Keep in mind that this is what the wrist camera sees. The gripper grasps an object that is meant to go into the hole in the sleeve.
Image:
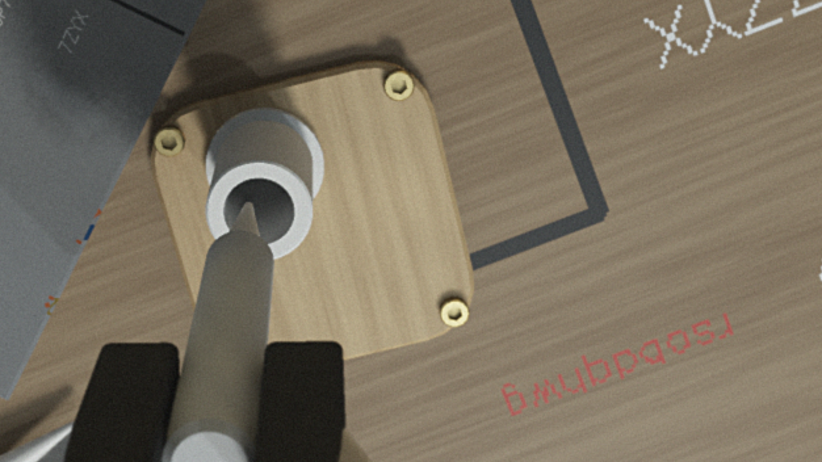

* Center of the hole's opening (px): [259, 211]
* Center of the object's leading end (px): [248, 206]
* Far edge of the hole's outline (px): [254, 244]
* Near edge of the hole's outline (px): [263, 178]
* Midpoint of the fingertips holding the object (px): [222, 376]
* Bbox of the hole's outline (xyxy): [223, 178, 294, 245]
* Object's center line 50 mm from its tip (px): [229, 331]
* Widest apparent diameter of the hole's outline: 72 px
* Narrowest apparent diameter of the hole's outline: 67 px
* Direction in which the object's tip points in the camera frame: [-0.02, -0.27, 0.96]
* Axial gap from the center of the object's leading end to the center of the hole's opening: 14 mm
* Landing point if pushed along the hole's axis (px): [252, 180]
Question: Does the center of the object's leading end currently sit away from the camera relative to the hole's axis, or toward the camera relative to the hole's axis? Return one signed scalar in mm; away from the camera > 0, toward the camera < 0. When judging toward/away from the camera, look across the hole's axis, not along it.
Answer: -6
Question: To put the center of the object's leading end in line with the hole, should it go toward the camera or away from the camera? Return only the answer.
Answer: Away
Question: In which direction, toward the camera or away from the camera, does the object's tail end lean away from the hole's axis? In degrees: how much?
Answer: Toward, 1°
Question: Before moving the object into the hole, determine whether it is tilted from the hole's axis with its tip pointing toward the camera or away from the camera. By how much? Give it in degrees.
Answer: Away, 1°
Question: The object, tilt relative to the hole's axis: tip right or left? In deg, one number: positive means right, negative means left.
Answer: 0
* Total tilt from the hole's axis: 1°
